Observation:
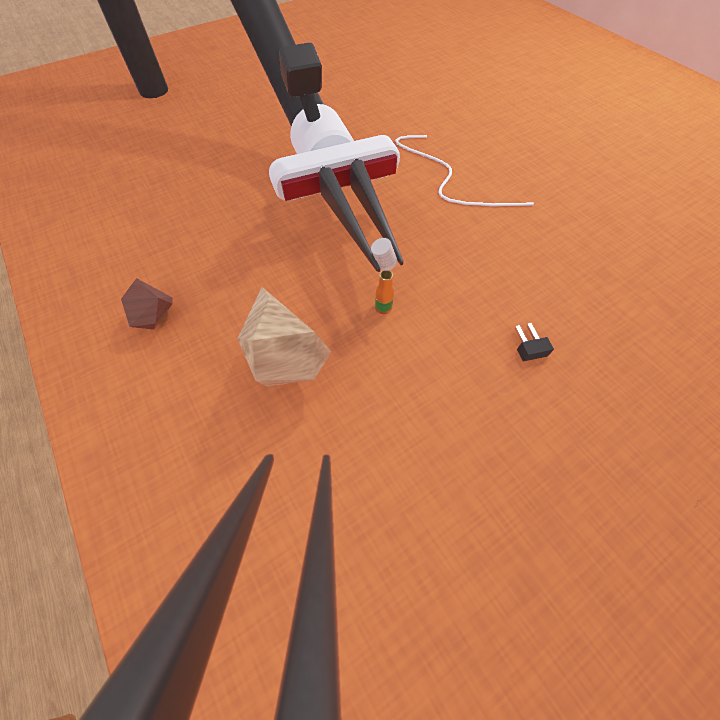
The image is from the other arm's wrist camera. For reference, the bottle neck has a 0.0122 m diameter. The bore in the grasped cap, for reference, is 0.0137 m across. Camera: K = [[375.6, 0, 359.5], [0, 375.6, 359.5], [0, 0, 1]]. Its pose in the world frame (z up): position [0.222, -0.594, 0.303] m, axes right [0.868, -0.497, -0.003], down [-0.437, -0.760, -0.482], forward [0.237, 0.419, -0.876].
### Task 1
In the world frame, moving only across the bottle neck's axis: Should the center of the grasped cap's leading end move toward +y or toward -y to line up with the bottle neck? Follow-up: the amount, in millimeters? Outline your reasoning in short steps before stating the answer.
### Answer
Move to the right ≈ -0.3 mm, along [0.81, -0.58, 0.00]
Move further from the camera ≈ -1.7 mm, along [0.58, 0.81, 0.00]
y: -0.3 × -0.58 + -1.7 × 0.81 = -1.2 mm
Answer: -y, 1.2 mm
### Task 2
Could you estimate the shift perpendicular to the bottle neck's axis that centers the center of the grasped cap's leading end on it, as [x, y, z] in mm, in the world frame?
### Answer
[-1.2, -1.2, 0.0]
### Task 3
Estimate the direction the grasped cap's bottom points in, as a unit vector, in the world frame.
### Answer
[0.31, -0.09, -0.95]
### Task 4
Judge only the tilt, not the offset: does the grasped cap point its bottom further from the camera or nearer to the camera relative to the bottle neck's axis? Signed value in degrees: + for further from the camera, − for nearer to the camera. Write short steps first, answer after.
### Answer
Bottom at (387, 262)
20 mm back along its center line: (381, 247)
If it were straight, that would be at (389, 245)
The difference has a component of 1.8 px nearer to the camera
At about 0.9 px/mm, that's 1.8 / 0.9 = 2.0 mm
Its rear end leans asin(2.0 / 20) = 6° that way, so its bottom points further from the camera
Answer: 6
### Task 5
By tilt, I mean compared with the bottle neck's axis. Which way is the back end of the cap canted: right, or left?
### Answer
It's canted left.
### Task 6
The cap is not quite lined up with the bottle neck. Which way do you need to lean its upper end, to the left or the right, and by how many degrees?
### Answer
To the right, 18°
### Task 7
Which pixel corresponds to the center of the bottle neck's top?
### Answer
(386, 274)
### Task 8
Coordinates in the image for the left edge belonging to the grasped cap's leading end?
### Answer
(378, 263)
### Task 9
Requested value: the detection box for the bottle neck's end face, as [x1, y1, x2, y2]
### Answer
[379, 269, 393, 279]
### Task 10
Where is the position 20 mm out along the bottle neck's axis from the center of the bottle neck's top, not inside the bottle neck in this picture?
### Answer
(387, 258)
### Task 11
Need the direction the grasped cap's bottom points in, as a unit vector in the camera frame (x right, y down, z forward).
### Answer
[0.31, 0.39, 0.86]
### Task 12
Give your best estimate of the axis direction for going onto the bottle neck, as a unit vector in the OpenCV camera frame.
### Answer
[0.00, 0.48, 0.88]
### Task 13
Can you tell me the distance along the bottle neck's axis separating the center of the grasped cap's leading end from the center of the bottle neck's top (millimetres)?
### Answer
13.0 mm
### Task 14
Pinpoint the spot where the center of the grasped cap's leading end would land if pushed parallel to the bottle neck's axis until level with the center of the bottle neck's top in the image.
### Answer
(386, 273)
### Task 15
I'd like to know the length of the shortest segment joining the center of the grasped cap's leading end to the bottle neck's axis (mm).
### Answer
1.7 mm
